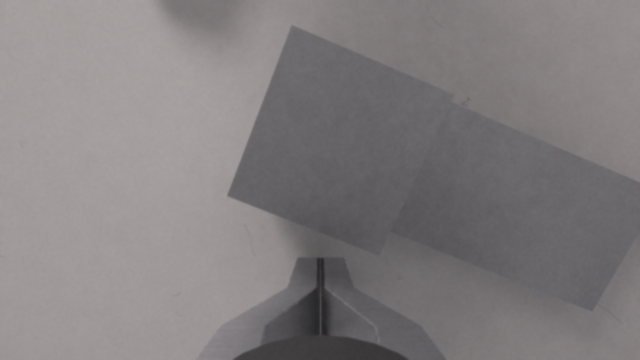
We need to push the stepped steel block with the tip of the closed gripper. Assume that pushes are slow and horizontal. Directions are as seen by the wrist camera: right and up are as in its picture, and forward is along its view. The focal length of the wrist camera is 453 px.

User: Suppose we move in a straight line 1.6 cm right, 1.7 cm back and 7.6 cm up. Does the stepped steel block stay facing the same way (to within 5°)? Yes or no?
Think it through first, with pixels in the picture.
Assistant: The push goes from (320, 284) to (374, 43).
In the picture, it goes mostly up.
The center of mass is at (402, 162). Projected to the push's height, it's at (397, 157).
The push's line passes left of the center of mass.
Pushing up, left of the center of mass, turns it clockwise.
Answer: No
